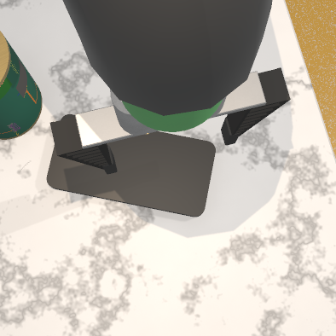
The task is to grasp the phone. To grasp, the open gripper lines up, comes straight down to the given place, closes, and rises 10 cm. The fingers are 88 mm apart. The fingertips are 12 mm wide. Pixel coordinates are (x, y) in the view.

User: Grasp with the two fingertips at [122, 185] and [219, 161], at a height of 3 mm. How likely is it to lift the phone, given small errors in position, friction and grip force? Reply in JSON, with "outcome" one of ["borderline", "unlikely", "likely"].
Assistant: {"outcome": "unlikely"}
